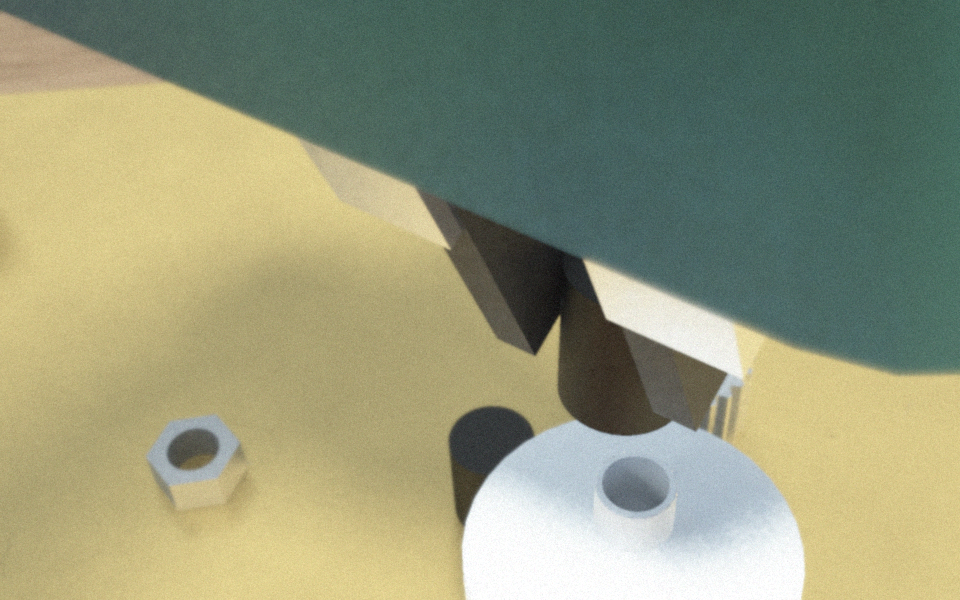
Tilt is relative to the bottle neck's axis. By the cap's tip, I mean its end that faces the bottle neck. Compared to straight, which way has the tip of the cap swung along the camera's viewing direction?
Toward the camera

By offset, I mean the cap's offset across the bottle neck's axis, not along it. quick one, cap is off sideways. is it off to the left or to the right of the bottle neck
to the left

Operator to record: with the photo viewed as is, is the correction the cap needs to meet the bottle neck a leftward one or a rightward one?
Rightward

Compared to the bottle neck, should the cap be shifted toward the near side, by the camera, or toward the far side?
Toward the near side, 0.9 mm.
